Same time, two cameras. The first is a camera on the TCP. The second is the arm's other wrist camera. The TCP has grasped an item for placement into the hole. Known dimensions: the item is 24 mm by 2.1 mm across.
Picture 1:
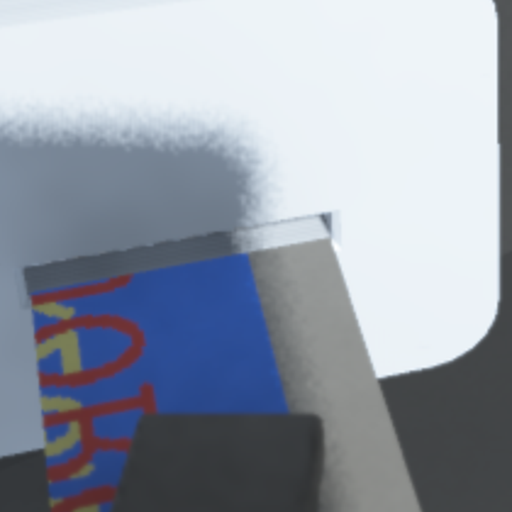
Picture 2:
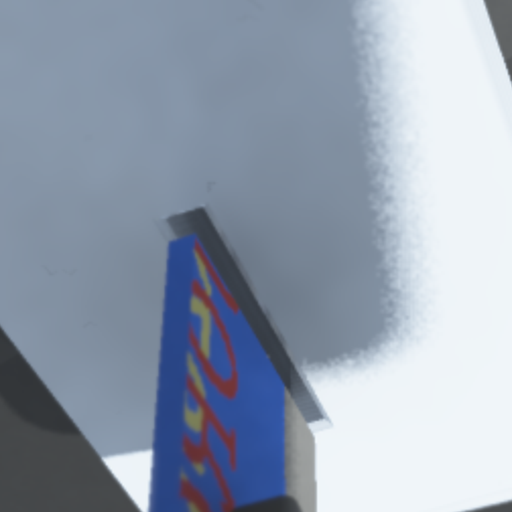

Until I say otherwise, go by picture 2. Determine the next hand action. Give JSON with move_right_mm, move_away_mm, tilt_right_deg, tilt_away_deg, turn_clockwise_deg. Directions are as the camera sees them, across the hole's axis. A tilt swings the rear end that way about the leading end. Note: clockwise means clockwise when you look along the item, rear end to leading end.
{"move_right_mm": 0.2, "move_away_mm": 0.0, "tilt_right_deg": 0, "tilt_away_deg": 0, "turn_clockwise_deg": 0}
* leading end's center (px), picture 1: (185, 272)
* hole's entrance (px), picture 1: (183, 258)
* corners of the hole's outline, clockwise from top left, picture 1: (22, 273), (332, 216), (334, 245), (28, 302)
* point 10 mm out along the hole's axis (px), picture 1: (200, 338)
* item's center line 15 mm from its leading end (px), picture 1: (211, 398)
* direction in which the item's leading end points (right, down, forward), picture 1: [-0.31, -0.50, 0.81]
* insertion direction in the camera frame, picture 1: [-0.31, -0.50, 0.81]
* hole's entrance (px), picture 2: (250, 331)
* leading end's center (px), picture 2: (247, 344)
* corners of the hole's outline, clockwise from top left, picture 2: (164, 223), (202, 212), (324, 424), (291, 433)
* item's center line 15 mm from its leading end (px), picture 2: (244, 492)
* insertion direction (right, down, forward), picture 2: [-0.09, -0.71, 0.70]
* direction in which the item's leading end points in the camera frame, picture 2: [-0.09, -0.70, 0.70]
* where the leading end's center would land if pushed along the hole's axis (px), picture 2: (247, 331)
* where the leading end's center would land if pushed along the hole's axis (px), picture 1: (182, 261)
